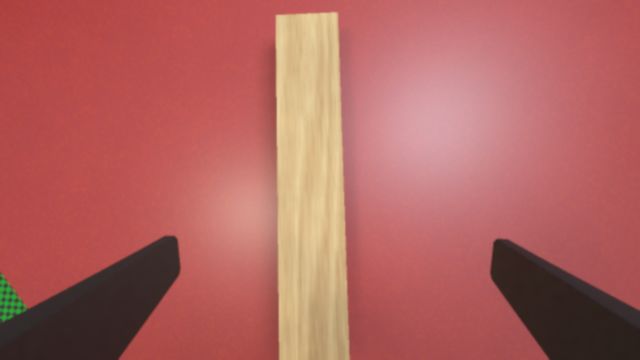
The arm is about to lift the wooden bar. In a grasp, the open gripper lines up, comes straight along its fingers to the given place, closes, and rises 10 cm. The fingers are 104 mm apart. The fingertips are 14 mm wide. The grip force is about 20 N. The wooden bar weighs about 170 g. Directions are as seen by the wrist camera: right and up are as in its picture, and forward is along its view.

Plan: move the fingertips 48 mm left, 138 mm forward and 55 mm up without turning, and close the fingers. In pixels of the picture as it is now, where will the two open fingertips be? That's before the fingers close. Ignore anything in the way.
(187, 138) and (330, 138)

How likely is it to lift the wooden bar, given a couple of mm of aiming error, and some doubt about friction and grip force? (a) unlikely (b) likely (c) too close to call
a
